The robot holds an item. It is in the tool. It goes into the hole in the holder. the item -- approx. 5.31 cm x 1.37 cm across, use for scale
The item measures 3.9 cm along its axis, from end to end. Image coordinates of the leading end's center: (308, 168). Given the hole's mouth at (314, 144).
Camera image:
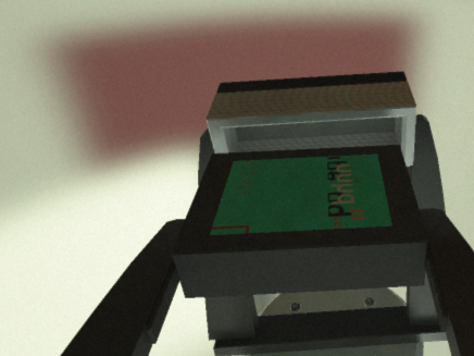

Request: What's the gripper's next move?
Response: Tilt the item's rear end 5° further from the camera, pivoting on its leading end. Move the item 1.8 mm to the right and 1.9 mm nearer to the camera. Then push it straight in.
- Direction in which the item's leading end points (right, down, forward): [-0.04, -0.49, 0.87]
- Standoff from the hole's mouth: 9.4 mm
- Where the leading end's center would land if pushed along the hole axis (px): (308, 149)
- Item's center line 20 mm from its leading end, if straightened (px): (306, 218)
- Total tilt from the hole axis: 5°
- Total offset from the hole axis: 2.7 mm
